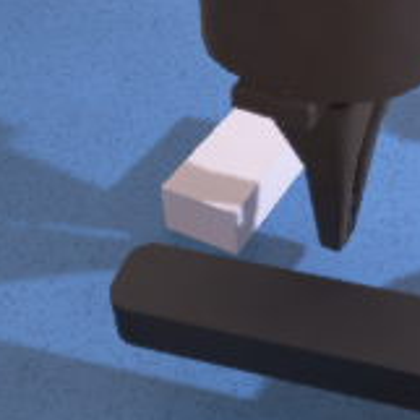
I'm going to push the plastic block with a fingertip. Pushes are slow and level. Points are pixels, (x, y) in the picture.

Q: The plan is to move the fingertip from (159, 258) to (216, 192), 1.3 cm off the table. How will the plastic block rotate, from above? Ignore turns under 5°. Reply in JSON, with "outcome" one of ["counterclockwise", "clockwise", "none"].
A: {"outcome": "none"}
